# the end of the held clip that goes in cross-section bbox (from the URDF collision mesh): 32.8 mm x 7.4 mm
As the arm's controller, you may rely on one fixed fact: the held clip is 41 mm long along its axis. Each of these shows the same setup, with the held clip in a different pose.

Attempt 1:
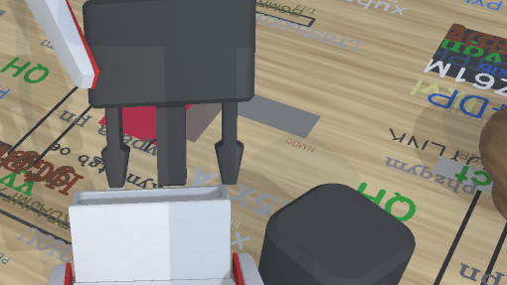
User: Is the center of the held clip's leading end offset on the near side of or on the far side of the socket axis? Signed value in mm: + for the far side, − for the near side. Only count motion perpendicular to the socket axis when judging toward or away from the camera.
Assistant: +3.2
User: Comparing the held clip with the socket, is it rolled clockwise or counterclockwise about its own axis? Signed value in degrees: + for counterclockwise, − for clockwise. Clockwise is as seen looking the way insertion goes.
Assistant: -2
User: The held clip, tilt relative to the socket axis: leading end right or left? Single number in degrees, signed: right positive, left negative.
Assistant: 0

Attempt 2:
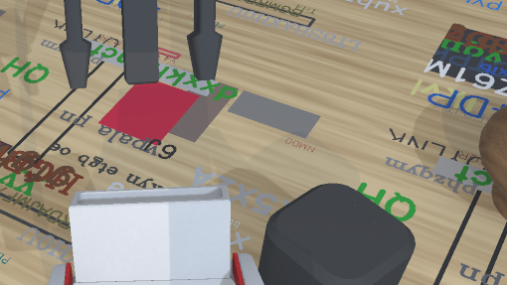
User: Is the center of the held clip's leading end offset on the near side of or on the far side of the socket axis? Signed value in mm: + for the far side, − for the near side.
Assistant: -7.5
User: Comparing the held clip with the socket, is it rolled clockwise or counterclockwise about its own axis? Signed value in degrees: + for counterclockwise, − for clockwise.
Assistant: +8
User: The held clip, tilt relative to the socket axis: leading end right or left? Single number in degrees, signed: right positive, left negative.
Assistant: -1

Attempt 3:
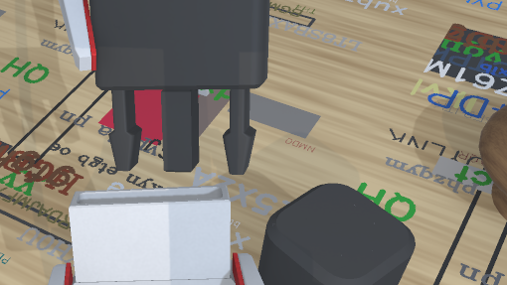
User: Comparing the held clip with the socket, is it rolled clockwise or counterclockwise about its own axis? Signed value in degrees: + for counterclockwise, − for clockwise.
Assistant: -15
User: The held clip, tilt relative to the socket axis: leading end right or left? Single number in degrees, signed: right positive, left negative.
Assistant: 0

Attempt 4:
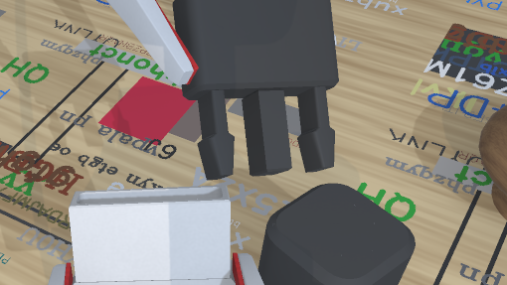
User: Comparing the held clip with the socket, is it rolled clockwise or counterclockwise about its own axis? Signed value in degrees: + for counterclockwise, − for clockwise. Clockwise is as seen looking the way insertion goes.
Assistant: +25
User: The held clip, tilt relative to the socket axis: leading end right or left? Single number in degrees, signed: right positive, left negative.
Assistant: +6

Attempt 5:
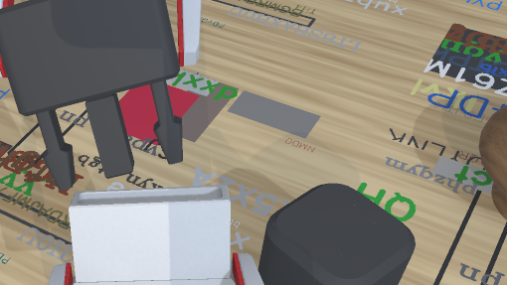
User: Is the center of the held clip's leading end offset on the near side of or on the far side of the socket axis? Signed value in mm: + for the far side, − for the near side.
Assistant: +2.0
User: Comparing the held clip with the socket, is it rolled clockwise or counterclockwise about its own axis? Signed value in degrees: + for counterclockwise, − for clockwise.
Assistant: 0
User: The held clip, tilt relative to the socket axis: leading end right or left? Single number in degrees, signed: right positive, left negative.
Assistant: +11

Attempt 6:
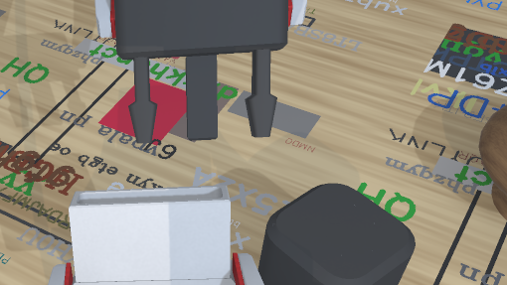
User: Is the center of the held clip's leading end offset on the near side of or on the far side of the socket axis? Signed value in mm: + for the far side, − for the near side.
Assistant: +2.3
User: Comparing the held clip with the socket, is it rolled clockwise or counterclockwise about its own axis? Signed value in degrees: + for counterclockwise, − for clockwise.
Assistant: +1
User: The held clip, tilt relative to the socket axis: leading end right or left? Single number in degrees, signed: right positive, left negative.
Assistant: 0

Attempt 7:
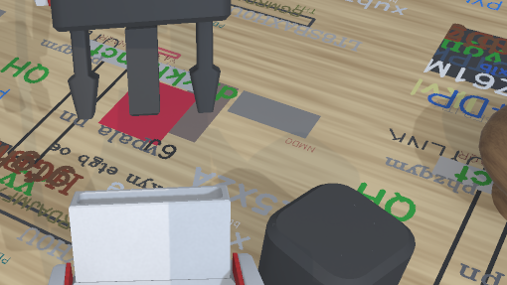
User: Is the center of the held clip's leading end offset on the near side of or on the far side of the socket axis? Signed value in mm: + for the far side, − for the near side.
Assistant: 0.0
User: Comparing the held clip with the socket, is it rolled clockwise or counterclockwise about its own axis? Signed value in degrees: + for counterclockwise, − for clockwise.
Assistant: 0
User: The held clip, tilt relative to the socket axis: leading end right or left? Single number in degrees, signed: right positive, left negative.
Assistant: 0

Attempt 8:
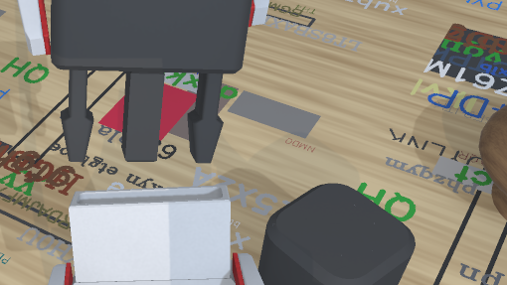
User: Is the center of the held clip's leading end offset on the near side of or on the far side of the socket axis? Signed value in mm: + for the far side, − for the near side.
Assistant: -13.2
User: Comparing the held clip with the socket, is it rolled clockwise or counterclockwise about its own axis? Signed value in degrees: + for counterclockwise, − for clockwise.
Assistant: +10
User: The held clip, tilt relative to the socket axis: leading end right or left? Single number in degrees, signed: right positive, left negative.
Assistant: -7
